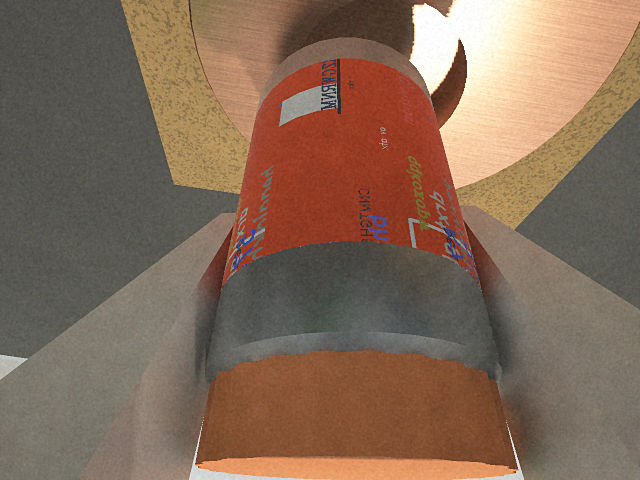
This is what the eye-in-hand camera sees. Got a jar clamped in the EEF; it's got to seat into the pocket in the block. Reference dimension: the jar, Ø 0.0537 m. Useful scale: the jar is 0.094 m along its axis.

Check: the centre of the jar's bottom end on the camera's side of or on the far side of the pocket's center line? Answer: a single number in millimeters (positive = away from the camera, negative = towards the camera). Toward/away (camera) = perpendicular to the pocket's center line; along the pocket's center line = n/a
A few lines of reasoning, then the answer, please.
Leading end at (343, 121), pocket at (377, 89)
Gap along the axis ≈ 12.6 mm
Pushed straight in, it lands at (345, 98)
Its miss has a component of 8.1 px away from the camera
Scale that way ≈ 2.72 px/mm
Offset = 8.1 / 2.72 = 3.0 mm
Answer: 3.0
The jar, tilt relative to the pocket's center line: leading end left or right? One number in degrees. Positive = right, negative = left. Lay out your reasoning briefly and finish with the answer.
Leading end at (343, 121)
50 mm back along its center line: (346, 252)
If it were straight, that would be at (333, 252)
The difference has a component of 12.9 px right
At about 4.18 px/mm, that's 12.9 / 4.18 = 3.1 mm
Its tail end leans asin(3.1 / 50) = 4° that way, so its leading end points left
Answer: -4
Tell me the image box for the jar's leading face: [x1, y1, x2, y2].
[265, 41, 423, 178]
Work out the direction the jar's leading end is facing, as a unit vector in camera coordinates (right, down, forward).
[0.02, -0.81, 0.58]
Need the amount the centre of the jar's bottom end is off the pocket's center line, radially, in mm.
11.0 mm
